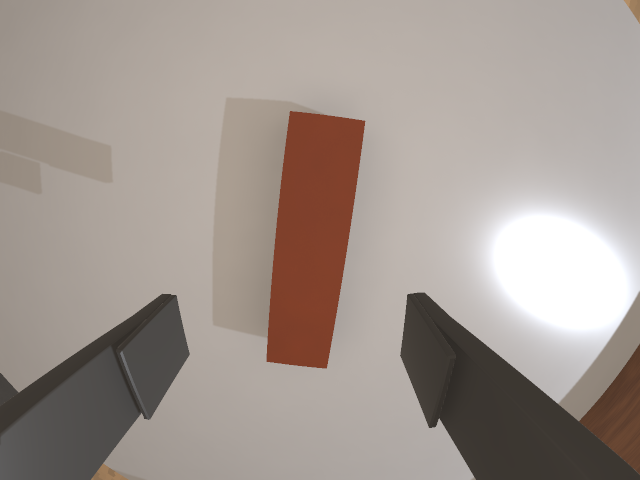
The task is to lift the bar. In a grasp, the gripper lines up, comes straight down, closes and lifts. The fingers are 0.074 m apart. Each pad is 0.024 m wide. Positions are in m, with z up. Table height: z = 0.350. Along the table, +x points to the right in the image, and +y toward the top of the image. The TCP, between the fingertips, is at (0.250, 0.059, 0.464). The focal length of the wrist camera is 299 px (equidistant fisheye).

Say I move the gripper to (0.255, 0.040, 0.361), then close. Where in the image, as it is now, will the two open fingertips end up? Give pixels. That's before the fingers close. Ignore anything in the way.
(256, 274) and (366, 273)

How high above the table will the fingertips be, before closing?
0.011 m

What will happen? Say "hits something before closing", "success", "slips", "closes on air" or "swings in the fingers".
success

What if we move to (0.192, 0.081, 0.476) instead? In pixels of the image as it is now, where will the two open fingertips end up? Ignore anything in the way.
(37, 270) and (204, 278)

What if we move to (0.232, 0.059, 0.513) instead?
(56, 405) and (367, 453)

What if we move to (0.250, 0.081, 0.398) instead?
(229, 225) and (372, 223)

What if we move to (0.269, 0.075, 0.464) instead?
(228, 287) and (460, 281)
